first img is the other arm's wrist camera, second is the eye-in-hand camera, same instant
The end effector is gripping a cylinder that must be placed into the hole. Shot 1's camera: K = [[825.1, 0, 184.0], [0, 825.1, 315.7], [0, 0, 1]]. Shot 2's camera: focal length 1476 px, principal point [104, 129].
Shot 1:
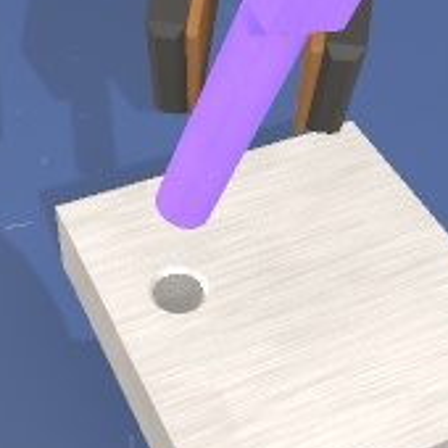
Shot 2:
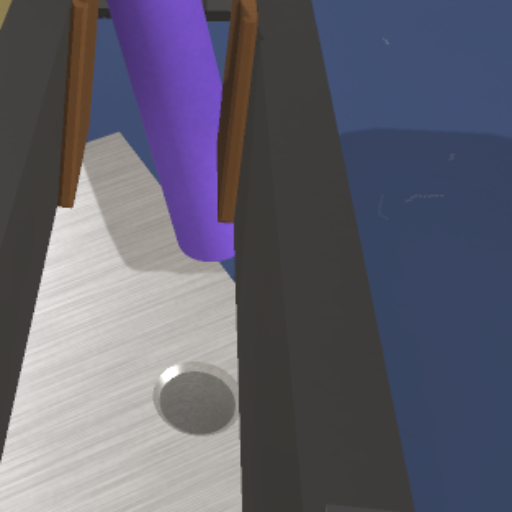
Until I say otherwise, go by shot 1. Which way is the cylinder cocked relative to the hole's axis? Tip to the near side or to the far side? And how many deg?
Far side, 4°
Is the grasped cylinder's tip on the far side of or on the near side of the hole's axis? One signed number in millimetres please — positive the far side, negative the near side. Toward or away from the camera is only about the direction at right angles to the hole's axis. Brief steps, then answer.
Shot 1: tip at [180, 210], hole at [178, 289]
Shot 2: tip at [218, 239], hole at [198, 398]
Let g be the gap along the axis, d the offset away from shot 1's camera, and s the offset to the right in shot 1
s ≈ -0.4 mm
In shot 1 it looks 13.3 mm out along the axis: 0.62 g + 0.78 d = 13.3
In shot 2 it looks 19.0 mm out along the axis: 0.59 g - 0.79 d - 0.16 s = 19.0
Solving: g = 26.6 mm, d = -4.1 mm
So: -4.1
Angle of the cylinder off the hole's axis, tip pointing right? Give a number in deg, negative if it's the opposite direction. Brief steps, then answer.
Tip at [180, 210]
30 mm back along its center line: [246, 76]
If it were straight, that would be at [187, 57]
The difference has a component of 59.9 px right
At about 7.24 px/mm, that's 59.9 / 7.24 = 8.3 mm
Its back end leans asin(8.3 / 30) = 16° that way, so its tip points left
So: -16
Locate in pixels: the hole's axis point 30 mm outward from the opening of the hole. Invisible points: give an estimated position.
[184, 177]
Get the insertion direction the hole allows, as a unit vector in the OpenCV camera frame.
[-0.04, 0.60, 0.80]
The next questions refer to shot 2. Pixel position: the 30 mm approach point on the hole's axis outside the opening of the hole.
[220, 245]
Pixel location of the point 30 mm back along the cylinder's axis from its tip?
[166, 46]
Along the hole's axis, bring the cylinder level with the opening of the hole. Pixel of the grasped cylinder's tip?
[198, 372]
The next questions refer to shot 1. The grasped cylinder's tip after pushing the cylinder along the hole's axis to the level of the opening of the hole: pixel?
[176, 306]
